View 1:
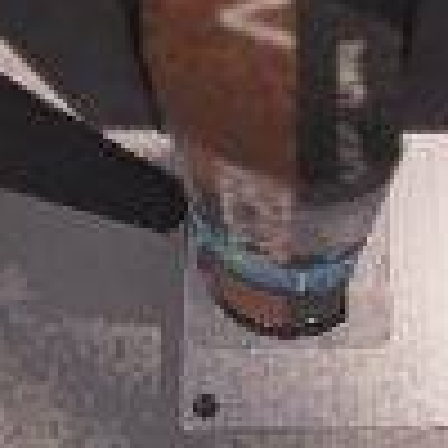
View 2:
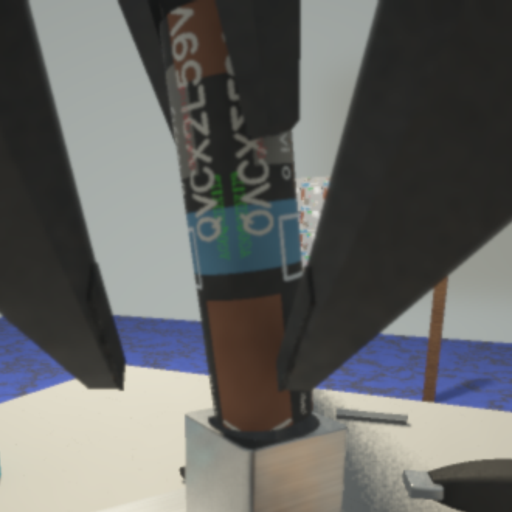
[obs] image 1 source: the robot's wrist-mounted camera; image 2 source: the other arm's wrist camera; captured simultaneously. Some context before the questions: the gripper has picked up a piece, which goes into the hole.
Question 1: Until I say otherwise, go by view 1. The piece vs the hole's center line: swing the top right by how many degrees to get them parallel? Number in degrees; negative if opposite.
-1
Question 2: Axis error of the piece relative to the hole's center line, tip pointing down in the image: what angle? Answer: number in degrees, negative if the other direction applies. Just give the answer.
8
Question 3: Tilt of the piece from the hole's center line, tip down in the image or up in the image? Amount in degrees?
8 deg down
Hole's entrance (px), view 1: (289, 244)
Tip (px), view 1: (288, 242)
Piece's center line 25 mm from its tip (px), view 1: (291, 210)
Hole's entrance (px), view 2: (263, 419)
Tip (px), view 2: (263, 410)
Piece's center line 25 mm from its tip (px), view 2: (254, 326)
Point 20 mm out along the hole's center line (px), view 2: (265, 352)
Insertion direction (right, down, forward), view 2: [0.00, 0.97, 0.23]
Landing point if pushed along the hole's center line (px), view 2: (263, 419)
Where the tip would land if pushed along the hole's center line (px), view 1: (288, 243)
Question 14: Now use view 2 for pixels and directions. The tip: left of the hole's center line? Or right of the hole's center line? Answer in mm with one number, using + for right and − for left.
0
